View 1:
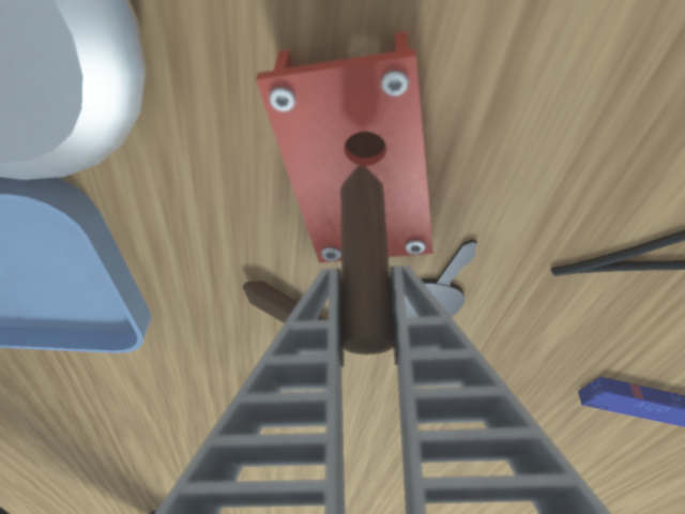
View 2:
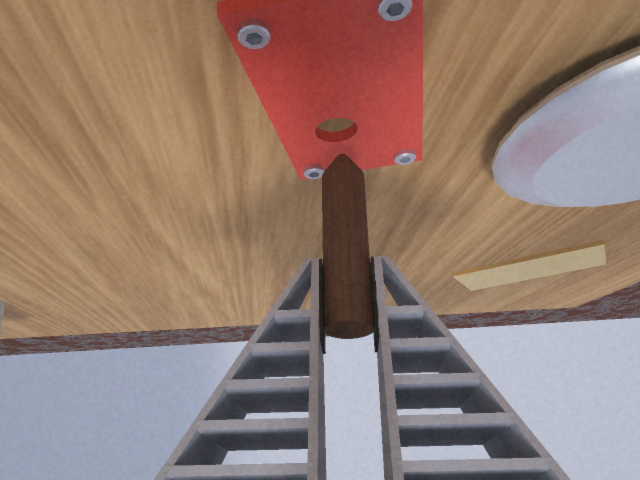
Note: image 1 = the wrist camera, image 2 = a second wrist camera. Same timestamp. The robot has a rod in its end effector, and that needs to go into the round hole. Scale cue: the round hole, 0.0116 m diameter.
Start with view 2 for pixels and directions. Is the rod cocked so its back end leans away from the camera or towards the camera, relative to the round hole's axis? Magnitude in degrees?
towards, 11°
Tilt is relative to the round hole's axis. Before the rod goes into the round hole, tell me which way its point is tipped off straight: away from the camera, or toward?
Away
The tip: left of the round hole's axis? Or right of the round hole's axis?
right
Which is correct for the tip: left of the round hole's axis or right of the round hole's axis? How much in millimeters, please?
right, 1 mm
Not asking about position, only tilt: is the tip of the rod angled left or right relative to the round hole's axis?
right
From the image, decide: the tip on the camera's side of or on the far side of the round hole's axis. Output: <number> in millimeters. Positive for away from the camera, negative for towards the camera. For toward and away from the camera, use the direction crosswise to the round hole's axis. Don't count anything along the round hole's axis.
0
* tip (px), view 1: (361, 169)
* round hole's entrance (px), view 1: (365, 149)
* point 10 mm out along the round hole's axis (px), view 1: (364, 173)
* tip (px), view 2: (342, 157)
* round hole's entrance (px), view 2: (336, 130)
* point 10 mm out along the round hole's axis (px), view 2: (339, 162)
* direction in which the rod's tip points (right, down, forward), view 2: [-0.01, -0.86, 0.50]
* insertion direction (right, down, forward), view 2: [-0.08, -0.94, 0.34]
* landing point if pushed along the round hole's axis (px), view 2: (339, 130)
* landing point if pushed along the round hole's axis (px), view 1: (362, 149)
